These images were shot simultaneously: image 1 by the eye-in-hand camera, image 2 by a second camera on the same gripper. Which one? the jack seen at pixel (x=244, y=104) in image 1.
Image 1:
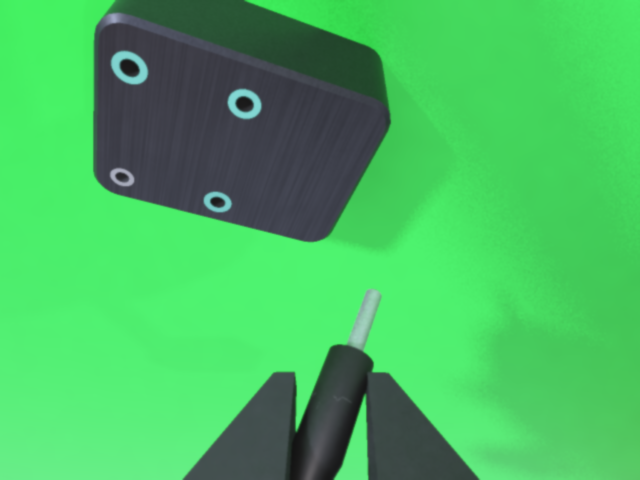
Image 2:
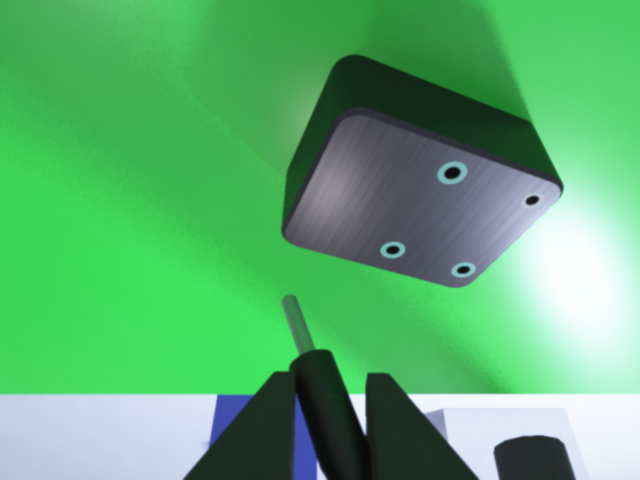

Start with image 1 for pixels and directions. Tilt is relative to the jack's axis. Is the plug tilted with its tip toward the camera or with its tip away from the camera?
It's tilted 2° with its tip toward the camera.
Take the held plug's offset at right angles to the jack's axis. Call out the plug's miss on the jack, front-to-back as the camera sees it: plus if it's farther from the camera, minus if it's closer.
+23.9 mm
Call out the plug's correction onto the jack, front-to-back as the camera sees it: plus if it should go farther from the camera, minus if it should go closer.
-23.9 mm
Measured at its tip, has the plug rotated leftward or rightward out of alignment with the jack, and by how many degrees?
Rightward, 19°
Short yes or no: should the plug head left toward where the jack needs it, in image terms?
Yes
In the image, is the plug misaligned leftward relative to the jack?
No
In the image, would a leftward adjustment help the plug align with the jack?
Yes
